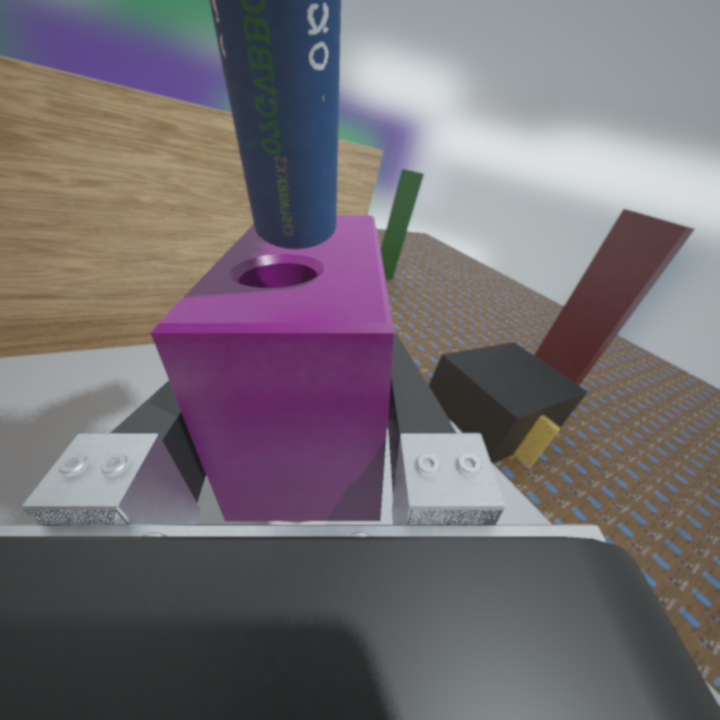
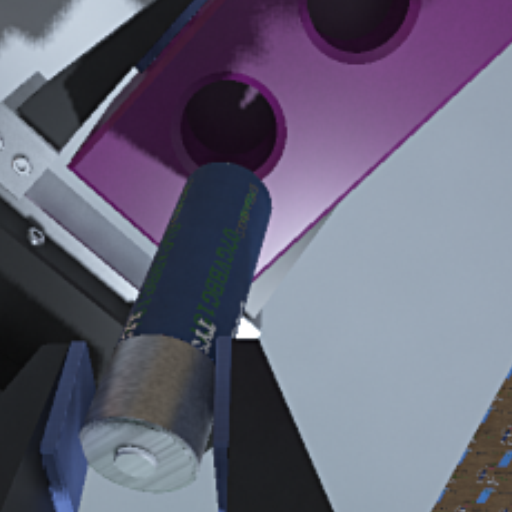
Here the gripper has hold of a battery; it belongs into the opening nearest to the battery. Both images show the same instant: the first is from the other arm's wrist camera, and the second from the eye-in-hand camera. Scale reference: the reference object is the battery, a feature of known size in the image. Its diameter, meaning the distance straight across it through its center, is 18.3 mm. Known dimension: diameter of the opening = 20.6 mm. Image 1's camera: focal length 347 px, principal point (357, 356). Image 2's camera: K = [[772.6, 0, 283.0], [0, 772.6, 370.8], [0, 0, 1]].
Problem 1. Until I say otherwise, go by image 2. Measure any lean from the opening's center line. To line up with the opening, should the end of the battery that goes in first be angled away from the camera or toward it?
away
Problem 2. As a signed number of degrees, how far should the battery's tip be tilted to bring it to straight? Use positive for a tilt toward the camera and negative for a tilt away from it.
-18°
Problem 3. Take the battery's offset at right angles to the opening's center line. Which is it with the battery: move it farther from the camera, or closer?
Move it closer to the camera, 10.3 mm.
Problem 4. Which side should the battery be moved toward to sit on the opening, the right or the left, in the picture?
left
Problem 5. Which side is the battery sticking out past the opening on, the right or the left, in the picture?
right
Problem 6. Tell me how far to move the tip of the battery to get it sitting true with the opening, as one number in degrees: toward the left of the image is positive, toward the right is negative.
10°
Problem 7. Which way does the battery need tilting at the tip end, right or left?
Left
